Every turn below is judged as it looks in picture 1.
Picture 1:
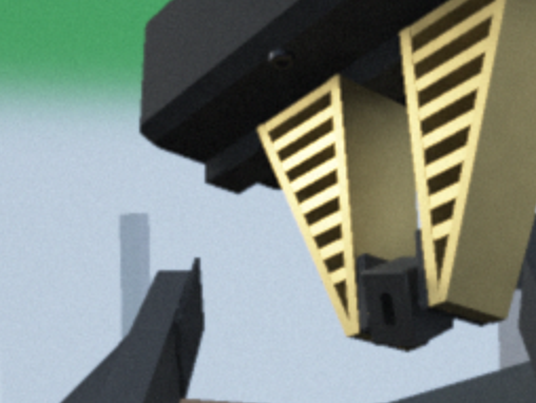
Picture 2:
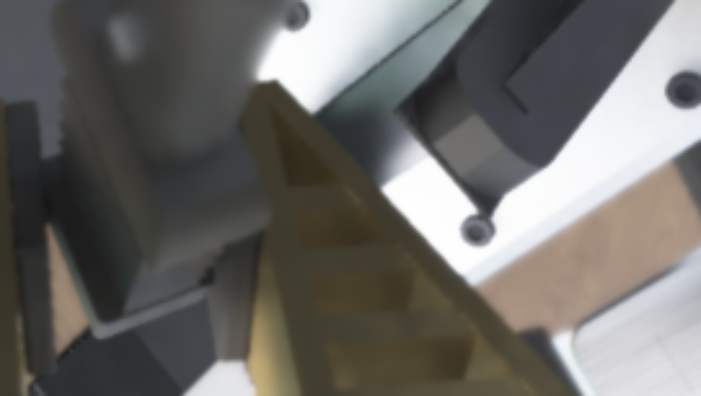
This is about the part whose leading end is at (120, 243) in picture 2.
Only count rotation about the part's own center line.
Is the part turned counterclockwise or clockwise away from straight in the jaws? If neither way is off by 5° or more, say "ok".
clockwise
